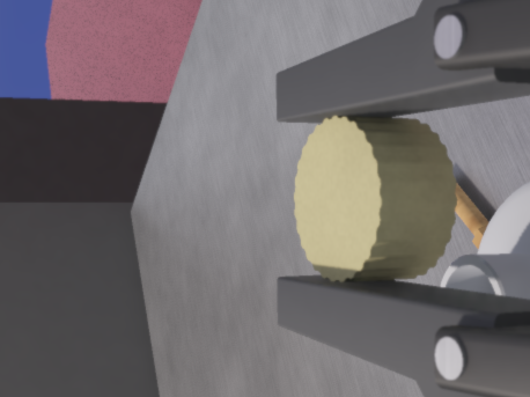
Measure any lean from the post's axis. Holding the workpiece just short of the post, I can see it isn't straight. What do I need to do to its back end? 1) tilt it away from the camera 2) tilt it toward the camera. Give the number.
1
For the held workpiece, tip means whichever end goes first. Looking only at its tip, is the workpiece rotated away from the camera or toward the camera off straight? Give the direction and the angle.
Away from the camera, 4.5°
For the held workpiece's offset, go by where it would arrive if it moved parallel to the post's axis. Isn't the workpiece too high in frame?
Yes
